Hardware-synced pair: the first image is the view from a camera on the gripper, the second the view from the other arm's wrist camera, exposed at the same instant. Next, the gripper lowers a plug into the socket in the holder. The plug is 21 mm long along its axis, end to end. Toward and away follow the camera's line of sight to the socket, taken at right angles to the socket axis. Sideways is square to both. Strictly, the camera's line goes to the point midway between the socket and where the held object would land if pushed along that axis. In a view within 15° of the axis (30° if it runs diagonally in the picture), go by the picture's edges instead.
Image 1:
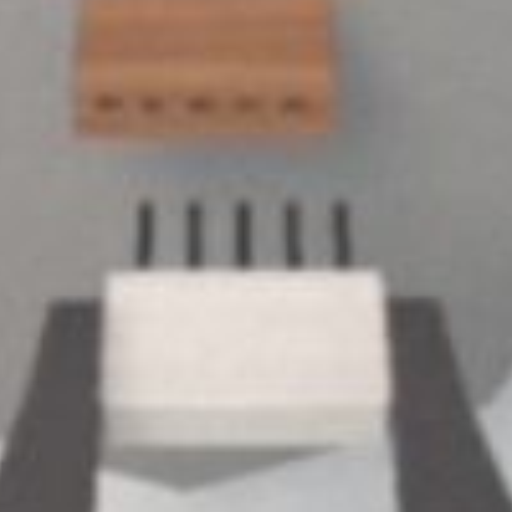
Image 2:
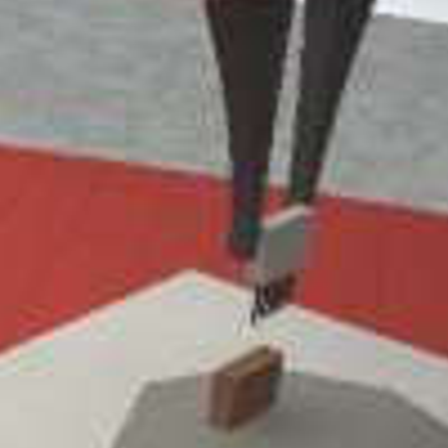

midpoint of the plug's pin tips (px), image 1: (243, 207)
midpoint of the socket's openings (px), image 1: (202, 106)
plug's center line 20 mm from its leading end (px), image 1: (245, 412)
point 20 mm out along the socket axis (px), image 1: (199, 290)
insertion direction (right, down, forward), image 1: [0.01, -0.61, 0.80]
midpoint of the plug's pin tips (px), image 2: (270, 314)
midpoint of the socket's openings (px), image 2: (250, 360)
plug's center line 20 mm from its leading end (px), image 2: (284, 221)
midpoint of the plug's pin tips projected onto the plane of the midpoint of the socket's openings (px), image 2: (263, 359)
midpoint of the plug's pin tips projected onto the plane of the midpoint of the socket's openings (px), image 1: (242, 121)

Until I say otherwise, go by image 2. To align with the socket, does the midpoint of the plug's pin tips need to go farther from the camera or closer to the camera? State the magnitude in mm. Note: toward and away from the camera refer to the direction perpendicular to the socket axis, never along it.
closer, 2.1 mm

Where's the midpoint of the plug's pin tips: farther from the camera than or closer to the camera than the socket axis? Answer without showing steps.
farther

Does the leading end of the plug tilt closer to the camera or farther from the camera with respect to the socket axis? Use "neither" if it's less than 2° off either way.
neither

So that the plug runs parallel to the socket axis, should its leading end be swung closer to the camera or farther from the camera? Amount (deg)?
0°

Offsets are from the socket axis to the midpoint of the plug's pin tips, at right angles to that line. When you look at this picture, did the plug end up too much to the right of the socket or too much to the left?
right

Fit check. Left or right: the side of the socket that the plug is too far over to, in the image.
Right

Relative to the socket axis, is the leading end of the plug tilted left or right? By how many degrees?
0°

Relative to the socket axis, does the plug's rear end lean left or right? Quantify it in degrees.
0°

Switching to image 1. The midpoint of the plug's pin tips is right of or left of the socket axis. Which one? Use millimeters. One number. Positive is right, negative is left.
3.0

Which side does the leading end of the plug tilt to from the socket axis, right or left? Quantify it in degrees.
0°
